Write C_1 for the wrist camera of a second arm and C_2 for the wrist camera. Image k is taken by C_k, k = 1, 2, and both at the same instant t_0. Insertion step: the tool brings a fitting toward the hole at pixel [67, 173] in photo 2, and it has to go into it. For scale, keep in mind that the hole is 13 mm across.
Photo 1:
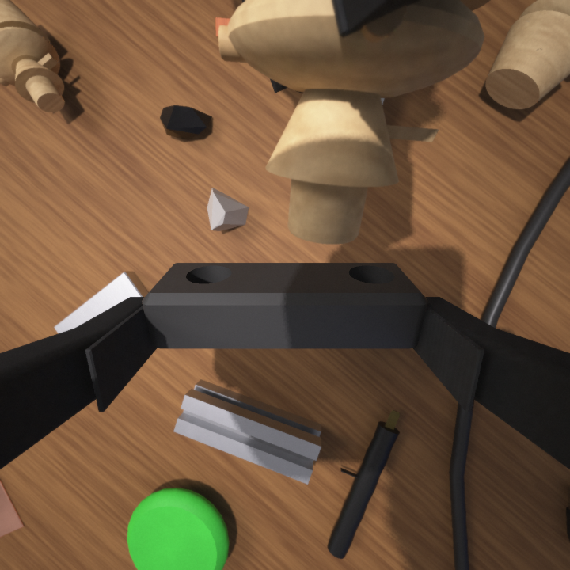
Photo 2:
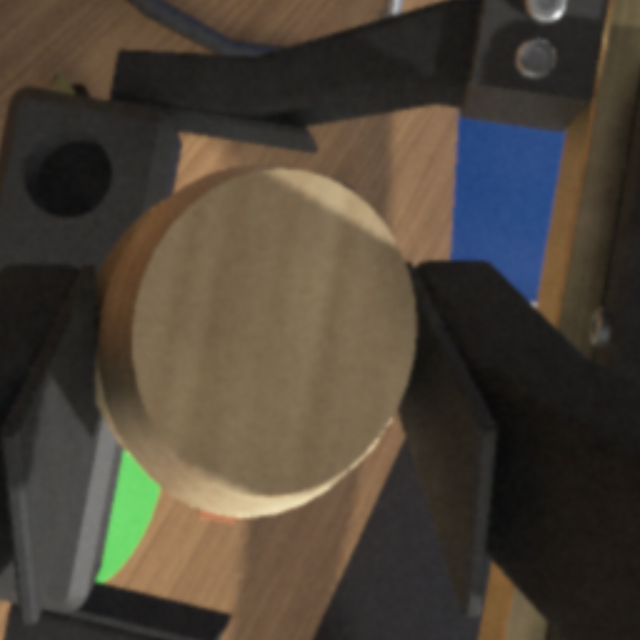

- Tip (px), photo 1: [322, 231]
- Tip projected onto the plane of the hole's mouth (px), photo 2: [236, 336]
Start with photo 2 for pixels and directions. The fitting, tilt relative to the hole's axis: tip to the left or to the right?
Left
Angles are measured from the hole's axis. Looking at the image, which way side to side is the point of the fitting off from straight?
Left
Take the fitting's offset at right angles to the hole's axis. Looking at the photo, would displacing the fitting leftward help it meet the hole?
Yes
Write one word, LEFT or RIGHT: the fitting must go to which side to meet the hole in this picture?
LEFT
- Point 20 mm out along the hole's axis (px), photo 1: [381, 204]
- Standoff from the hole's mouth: 21.0 mm
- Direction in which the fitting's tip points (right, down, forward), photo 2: [-0.08, 0.11, 0.99]
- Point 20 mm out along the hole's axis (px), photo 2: [36, 151]
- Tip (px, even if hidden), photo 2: [234, 342]
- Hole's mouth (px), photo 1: [371, 274]
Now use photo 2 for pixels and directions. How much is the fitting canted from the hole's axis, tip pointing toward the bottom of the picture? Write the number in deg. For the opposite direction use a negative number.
3
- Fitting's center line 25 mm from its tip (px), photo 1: [347, 51]
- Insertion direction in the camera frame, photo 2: [-0.01, 0.04, 1.00]
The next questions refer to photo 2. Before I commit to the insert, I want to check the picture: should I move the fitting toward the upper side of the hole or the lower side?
Move it toward the upper side in the picture.
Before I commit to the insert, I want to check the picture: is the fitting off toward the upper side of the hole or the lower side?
It's off toward the lower side in the picture.
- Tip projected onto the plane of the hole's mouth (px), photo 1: [316, 331]
